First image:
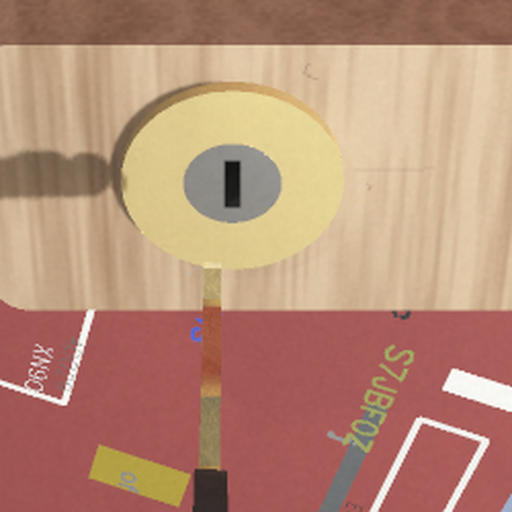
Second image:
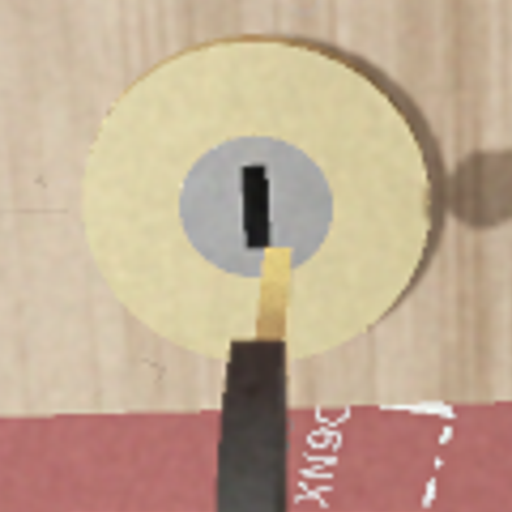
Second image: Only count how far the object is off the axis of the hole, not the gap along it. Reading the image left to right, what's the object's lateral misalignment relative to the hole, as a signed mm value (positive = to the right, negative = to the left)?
+2.7 mm
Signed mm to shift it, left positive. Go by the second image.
2.7 mm
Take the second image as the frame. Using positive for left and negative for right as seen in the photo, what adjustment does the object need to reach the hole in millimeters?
+2.7 mm
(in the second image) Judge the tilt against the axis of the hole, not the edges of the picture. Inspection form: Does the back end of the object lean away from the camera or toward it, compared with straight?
The back end leans 2° toward the camera.
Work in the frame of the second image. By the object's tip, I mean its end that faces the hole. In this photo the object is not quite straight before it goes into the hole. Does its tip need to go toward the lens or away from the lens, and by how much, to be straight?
Toward the lens, 2°
